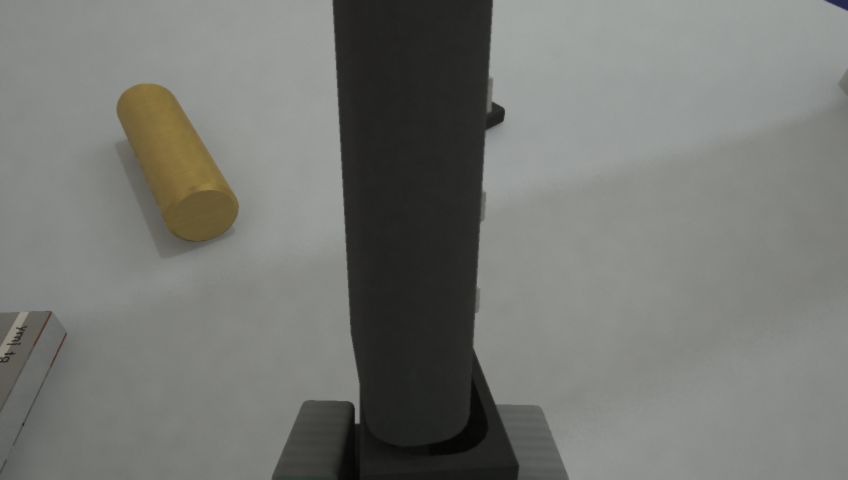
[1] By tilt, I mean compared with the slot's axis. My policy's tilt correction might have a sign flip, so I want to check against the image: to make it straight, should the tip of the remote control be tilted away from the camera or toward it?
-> The tip should be tilted toward the camera.
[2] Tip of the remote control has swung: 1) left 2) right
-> 2
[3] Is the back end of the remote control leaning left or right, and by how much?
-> Left, 2°
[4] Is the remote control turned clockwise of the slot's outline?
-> No.
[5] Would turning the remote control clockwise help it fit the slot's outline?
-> Yes.
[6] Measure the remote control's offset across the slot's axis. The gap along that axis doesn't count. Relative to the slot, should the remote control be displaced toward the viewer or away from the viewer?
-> Away from the viewer
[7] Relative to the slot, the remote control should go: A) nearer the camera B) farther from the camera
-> B
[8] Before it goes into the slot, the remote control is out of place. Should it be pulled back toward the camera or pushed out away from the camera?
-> Pushed out
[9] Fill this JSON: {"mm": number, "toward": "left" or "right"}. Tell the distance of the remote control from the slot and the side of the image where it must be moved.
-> {"mm": 3.0, "toward": "right"}
